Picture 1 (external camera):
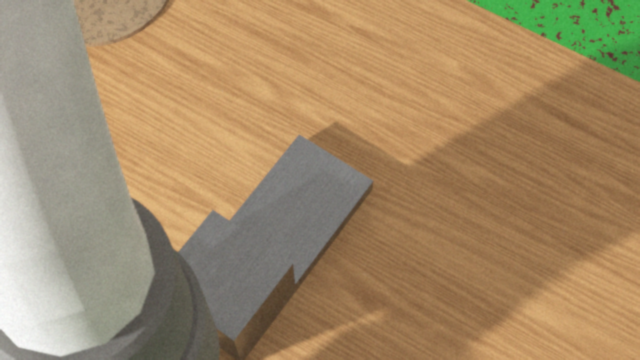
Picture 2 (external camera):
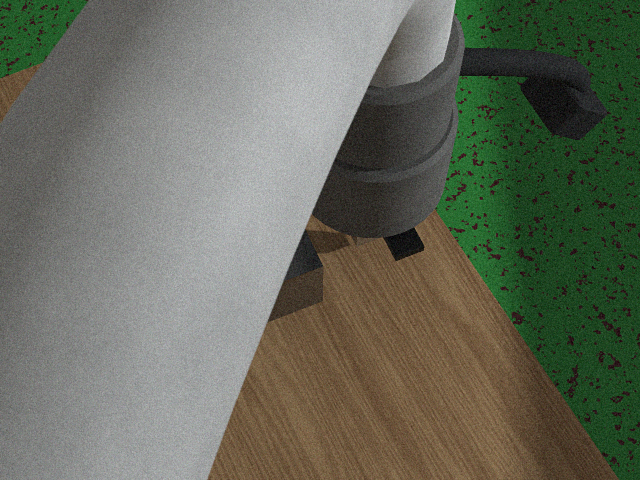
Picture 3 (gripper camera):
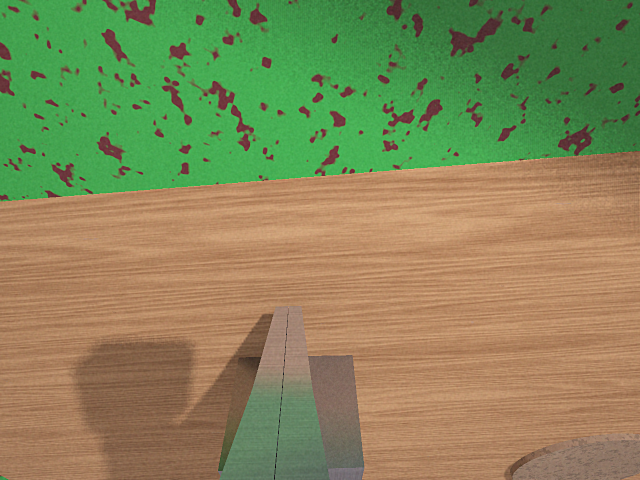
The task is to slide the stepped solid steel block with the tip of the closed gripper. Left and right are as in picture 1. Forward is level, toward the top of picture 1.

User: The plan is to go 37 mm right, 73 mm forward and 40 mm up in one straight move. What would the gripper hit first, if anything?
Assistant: The stepped solid steel block
